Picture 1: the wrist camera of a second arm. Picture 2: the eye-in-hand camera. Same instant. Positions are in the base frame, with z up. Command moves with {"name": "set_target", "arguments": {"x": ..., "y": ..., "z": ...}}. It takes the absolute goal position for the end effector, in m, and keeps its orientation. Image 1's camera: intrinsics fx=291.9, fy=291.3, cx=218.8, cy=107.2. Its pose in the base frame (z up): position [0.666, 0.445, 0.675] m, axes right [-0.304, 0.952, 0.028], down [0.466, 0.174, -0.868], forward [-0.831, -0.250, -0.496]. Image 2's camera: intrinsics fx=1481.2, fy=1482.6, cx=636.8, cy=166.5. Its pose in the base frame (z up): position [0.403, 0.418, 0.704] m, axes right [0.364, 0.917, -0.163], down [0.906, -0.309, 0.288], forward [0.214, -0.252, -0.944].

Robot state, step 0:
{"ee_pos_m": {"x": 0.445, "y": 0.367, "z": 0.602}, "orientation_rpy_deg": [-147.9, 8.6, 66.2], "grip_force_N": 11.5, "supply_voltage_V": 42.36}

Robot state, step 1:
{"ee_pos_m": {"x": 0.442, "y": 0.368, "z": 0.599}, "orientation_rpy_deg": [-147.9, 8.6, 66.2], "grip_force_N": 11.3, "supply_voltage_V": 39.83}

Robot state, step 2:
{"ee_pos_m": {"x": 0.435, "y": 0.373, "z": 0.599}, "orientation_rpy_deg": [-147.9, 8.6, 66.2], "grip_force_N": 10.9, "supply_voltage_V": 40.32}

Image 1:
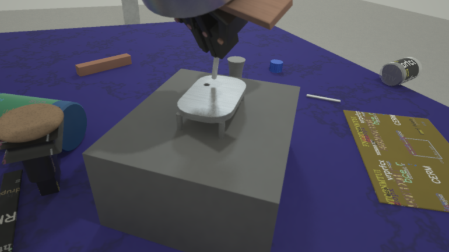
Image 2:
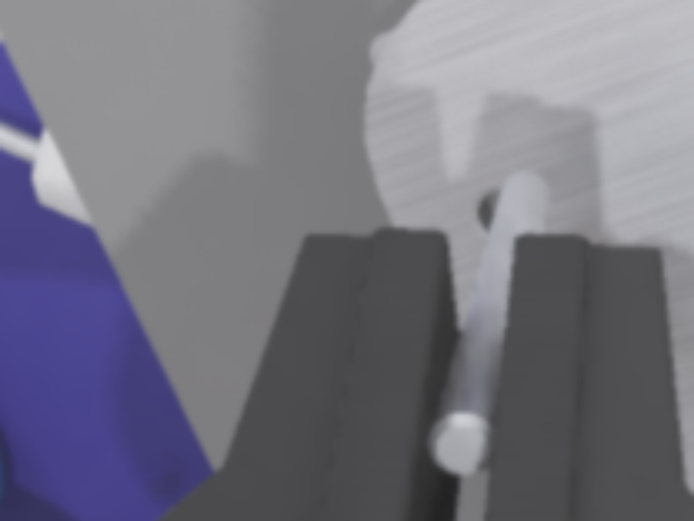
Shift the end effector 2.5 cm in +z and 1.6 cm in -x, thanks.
{"name": "set_target", "arguments": {"x": 0.419, "y": 0.373, "z": 0.624}}
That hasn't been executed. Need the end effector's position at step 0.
{"x": 0.445, "y": 0.367, "z": 0.602}
